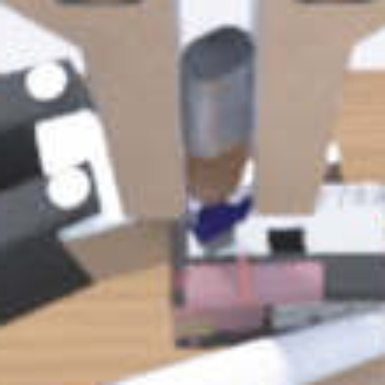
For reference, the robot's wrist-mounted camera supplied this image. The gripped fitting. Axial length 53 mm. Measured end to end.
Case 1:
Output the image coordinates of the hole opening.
(286, 240)

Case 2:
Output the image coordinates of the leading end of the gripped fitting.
(215, 241)

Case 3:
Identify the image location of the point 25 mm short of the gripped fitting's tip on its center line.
(216, 169)

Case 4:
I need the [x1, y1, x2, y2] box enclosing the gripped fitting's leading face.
[195, 224, 235, 259]

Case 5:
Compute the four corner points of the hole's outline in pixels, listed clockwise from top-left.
(267, 228), (305, 227), (306, 253), (268, 254)

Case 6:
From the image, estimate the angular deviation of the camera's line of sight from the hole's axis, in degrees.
19

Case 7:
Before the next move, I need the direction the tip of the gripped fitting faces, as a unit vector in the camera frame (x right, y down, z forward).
[-0.05, 0.34, 0.94]

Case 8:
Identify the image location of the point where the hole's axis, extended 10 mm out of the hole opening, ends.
(290, 211)

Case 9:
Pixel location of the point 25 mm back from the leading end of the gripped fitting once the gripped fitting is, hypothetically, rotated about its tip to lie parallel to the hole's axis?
(215, 161)

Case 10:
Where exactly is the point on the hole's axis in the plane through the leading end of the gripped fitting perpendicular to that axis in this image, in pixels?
(287, 238)

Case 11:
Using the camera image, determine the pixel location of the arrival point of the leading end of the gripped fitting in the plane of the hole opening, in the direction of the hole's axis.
(215, 244)

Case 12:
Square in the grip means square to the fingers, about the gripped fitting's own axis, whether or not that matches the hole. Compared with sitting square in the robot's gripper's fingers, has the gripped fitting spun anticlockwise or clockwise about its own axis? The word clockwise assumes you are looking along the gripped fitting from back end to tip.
Anticlockwise

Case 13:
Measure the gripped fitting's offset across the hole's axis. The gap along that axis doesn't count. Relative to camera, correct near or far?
Far

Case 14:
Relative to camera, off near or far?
Near

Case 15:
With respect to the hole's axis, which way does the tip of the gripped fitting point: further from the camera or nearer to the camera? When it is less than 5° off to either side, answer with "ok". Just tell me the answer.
ok

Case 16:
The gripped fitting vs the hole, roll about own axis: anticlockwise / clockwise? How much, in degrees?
28° anticlockwise

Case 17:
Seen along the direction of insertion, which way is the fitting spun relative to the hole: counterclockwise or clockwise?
It's spun counterclockwise.
